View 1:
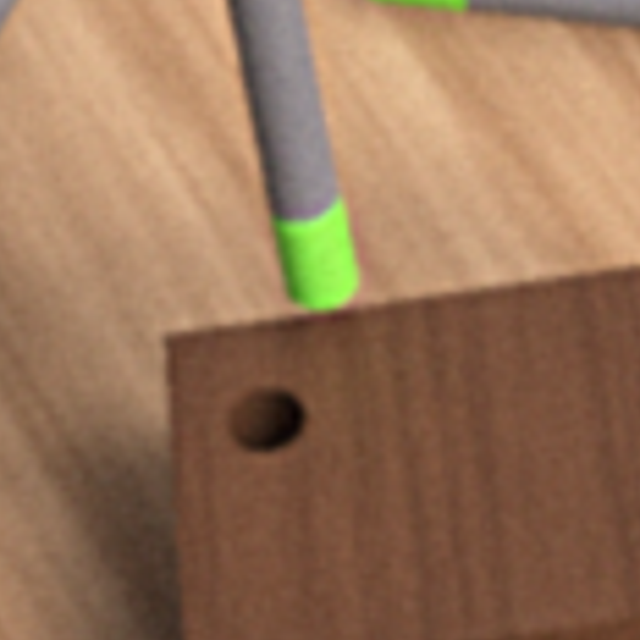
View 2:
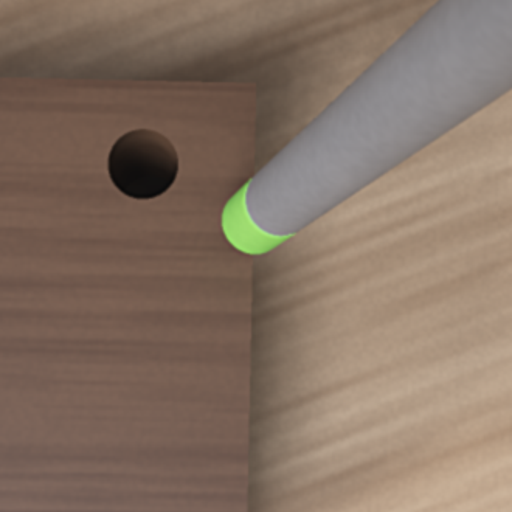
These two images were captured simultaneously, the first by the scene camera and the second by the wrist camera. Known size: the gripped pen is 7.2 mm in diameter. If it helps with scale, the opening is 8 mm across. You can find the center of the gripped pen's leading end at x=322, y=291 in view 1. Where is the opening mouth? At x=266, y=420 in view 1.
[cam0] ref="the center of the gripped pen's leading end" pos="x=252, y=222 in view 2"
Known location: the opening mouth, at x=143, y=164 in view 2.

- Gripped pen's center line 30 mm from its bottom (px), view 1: x=276, y=62
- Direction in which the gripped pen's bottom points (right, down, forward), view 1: [0.07, 0.79, 0.62]
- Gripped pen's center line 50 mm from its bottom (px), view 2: x=407, y=98
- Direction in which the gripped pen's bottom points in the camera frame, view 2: [-0.18, 0.03, 0.98]
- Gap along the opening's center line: 3.4 mm
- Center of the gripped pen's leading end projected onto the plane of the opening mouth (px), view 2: x=251, y=228
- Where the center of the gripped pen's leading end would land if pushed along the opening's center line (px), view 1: x=326, y=312
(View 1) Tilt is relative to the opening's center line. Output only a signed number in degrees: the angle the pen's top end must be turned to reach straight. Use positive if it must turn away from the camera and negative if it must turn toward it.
-10
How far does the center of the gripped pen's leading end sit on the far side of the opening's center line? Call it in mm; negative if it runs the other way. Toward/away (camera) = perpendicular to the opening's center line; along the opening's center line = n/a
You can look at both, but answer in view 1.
11.6
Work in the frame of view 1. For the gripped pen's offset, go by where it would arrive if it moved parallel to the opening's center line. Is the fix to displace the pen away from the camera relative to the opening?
No
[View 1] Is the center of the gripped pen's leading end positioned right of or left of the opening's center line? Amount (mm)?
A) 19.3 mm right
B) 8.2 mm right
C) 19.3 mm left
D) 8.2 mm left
B
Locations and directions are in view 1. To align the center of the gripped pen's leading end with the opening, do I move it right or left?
Left
